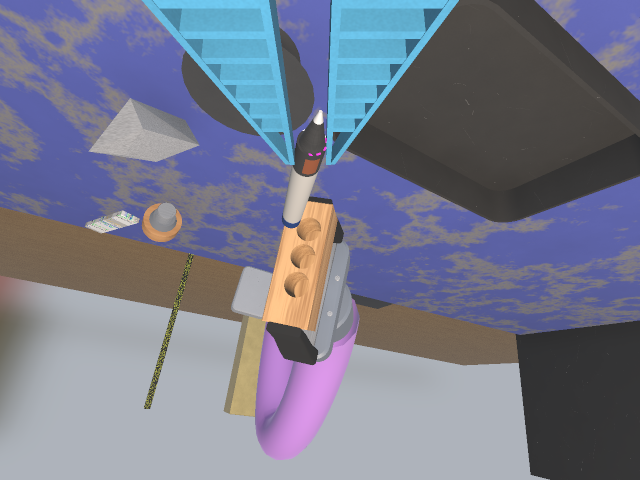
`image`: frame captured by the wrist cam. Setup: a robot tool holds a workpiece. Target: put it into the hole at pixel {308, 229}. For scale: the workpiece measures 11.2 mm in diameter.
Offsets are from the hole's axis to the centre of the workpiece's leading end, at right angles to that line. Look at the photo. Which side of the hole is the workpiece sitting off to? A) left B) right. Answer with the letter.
A
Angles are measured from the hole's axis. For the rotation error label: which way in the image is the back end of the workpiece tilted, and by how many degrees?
Right, 18°
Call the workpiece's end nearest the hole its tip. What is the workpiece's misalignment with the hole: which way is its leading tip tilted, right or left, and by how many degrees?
Left, 18 degrees
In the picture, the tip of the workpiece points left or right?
left
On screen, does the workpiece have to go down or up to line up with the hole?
Up
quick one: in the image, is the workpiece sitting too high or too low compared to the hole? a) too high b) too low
b
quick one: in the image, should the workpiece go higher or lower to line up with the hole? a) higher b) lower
a
